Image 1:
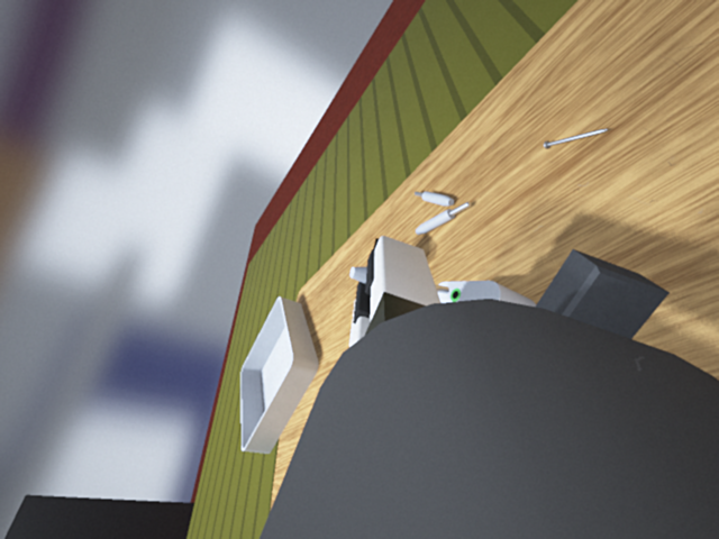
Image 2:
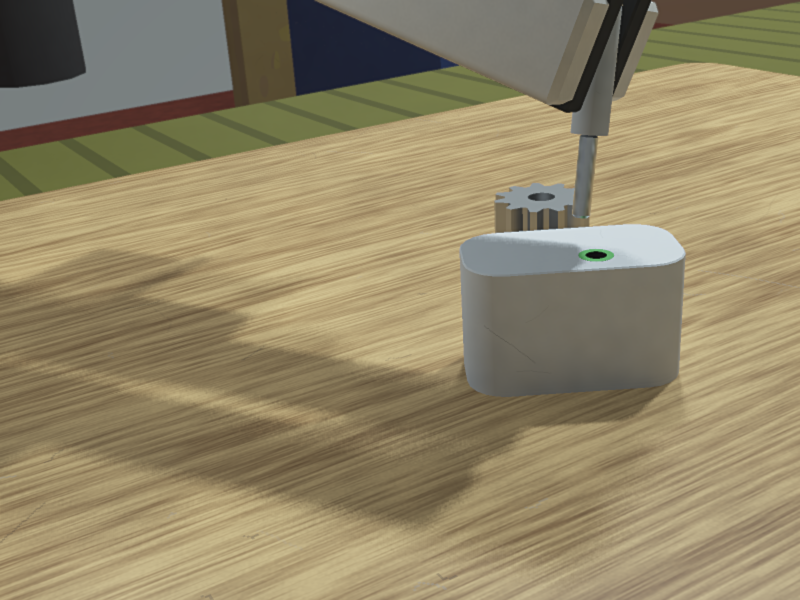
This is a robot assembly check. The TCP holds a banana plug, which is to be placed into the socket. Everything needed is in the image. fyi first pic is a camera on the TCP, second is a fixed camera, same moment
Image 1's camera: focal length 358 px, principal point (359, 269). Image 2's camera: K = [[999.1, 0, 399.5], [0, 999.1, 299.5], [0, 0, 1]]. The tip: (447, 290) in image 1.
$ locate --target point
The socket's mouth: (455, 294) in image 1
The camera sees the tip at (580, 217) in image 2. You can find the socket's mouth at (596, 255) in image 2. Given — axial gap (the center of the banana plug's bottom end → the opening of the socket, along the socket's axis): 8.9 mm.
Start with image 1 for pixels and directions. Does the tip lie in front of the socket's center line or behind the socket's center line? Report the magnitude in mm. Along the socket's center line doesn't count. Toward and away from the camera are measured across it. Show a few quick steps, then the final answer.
Image 1: tip at (447, 290), socket at (455, 294)
Image 2: tip at (580, 217), socket at (596, 255)
Let g be the gap along the axis, d the offset away from image 1's camera, and s the offset downward in image 1
s ≈ -0.5 mm
In image 1 it looks 4.4 mm out along the axis: 0.75 g + 0.67 d = 4.4
In image 2 it looks -3.4 mm across the axis (right is positive): 1.0 d + 0.07 s = -3.4
Solving: g = 8.9 mm, d = -3.4 mm
Answer: 3.4 mm in front
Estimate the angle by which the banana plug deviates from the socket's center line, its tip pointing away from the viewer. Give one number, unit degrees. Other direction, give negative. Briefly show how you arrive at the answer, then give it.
If it were straight, the banana plug would be seen about 50° from end-on
It's seen about 54° from end-on
Its tail end leans 54 - 50 = 4° away from the viewer, so its tip points toward the viewer
Answer: -4
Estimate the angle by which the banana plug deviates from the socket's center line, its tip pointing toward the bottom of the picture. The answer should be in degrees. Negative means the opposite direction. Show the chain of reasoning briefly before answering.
Tip at (447, 290)
50 mm back along its center line: (361, 274)
If it were straight, that would be at (371, 256)
The difference has a component of 19.8 px toward the bottom of the picture
At about 2.11 px/mm, that's 19.8 / 2.11 = 9.4 mm
Its tail end leans asin(9.4 / 50) = 11° that way, so its tip points toward the top of the picture
Answer: -11
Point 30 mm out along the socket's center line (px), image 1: (413, 276)
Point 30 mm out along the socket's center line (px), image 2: (598, 121)
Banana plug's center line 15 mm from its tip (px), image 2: (587, 148)
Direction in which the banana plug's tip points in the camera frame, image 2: [-0.06, 0.97, 0.24]
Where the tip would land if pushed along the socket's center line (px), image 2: (580, 255)
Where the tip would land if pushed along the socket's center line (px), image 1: (459, 295)
